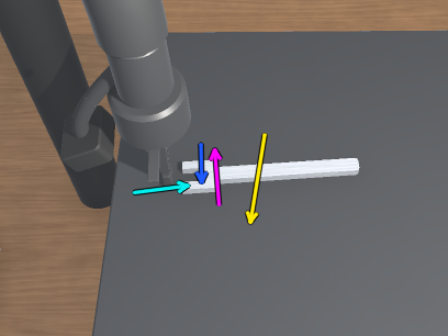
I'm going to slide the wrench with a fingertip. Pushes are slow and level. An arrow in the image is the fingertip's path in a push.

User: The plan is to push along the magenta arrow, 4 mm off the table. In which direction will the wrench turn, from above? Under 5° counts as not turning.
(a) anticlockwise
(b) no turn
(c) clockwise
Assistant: c
